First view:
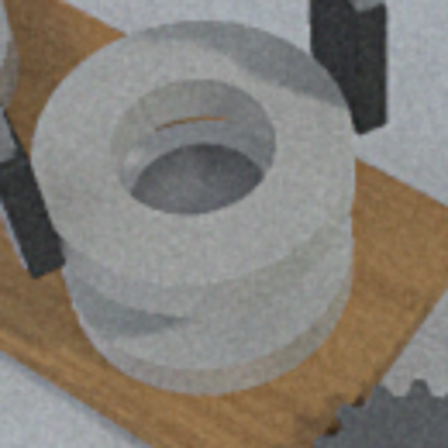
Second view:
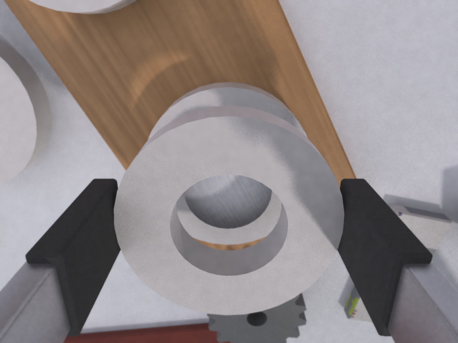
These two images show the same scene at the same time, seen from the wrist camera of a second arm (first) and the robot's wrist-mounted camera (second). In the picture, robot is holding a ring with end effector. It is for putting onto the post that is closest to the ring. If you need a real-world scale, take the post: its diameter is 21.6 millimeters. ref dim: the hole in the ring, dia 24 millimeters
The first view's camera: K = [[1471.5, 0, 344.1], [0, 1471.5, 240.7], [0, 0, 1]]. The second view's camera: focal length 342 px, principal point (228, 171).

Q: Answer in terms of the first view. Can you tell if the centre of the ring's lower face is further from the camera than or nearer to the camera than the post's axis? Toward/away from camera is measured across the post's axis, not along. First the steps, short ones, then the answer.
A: The first view: leading end at (199, 180), post at (199, 201)
The second view: leading end at (228, 206), post at (227, 190)
Let g be the gap along the axis, d the offset away from the first view's camera, and s the offset to the right in the first view
s ≈ 0.5 mm
In the first view it looks 3.0 mm out along the axis: 0.56 g + 0.83 d = 3.0
In the second view it looks 3.6 mm out along the axis: 0.44 g - 0.87 d + 0.24 s = 3.6
Solving: g = 6.5 mm, d = -0.7 mm
=> nearer
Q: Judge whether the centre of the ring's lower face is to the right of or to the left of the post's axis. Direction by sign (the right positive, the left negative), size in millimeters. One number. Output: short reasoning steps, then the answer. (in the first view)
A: Leading end at (199, 180), post at (199, 201)
Gap along the axis ≈ 6.4 mm
Pushed straight on, it lands at (203, 204)
Its miss has a component of 3.4 px to the right
Scale that way ≈ 6.57 px/mm
Offset = 3.4 / 6.57 = 0.5 mm
=> 0.5
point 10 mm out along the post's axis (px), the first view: (192, 163)
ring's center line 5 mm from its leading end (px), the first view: (195, 161)
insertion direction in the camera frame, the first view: [0.02, 0.52, 0.85]
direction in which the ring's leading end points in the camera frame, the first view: [0.02, 0.53, 0.85]
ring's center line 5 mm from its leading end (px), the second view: (228, 217)
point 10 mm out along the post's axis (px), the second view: (227, 211)
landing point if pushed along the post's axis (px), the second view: (229, 194)
